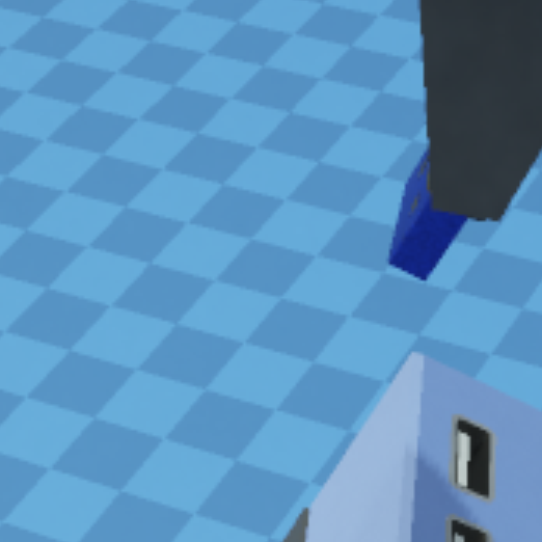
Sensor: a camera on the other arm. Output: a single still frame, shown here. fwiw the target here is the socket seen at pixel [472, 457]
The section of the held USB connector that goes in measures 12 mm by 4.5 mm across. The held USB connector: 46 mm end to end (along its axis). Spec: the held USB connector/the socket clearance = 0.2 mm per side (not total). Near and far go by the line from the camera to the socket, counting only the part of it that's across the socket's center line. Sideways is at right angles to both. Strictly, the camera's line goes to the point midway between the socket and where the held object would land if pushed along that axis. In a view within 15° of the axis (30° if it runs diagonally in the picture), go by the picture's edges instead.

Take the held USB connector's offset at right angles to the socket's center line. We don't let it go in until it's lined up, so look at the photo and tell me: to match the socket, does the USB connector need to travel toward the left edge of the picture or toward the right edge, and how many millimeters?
Toward the right edge, 19.8 mm

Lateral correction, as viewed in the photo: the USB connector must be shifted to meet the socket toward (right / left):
Right

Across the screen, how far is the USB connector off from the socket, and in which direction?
19.8 mm to the left

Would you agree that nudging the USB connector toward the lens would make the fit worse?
Yes

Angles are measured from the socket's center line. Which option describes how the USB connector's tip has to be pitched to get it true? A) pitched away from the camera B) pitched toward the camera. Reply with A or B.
B
